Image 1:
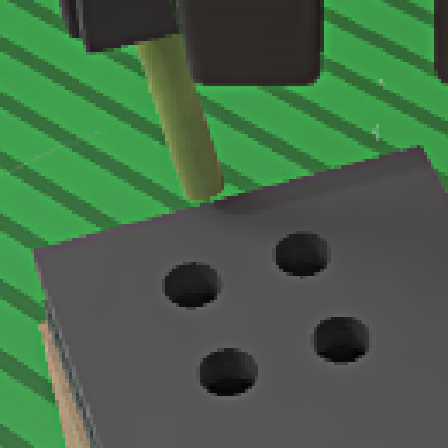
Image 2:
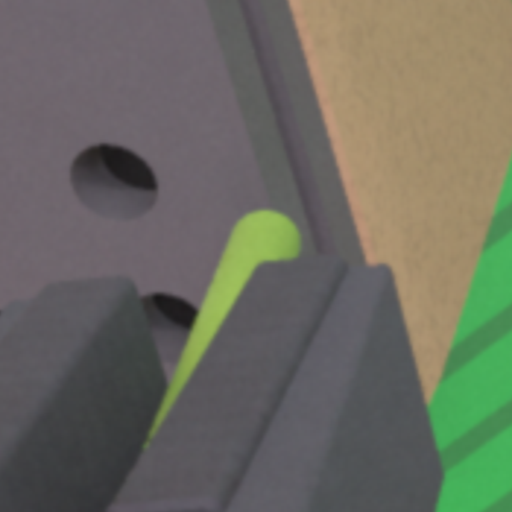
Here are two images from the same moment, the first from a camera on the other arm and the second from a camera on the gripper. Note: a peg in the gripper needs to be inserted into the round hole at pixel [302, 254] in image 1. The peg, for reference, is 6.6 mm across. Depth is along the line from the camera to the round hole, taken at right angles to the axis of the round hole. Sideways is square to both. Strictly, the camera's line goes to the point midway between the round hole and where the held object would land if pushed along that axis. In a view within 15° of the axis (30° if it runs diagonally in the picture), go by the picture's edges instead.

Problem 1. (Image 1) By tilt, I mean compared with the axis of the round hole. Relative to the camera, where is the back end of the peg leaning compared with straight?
Away from the camera
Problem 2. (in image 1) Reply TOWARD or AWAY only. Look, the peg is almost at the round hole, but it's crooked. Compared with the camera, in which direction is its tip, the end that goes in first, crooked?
TOWARD
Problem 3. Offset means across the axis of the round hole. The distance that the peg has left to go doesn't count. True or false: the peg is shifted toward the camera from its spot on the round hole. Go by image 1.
False
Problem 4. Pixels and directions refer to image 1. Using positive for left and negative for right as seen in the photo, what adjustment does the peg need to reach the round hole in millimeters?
-14 mm
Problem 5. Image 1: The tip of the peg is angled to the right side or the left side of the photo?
It is angled to the right side.
